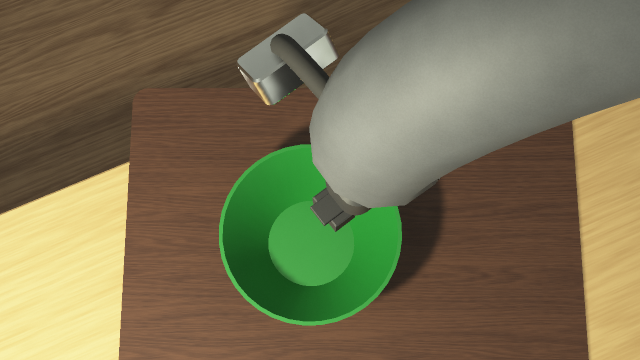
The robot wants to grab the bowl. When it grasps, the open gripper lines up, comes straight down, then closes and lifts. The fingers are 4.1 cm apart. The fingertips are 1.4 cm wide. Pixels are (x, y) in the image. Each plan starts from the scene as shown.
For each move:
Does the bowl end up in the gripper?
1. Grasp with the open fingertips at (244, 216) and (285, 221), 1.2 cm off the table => No.
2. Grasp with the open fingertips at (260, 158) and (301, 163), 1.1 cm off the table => No.
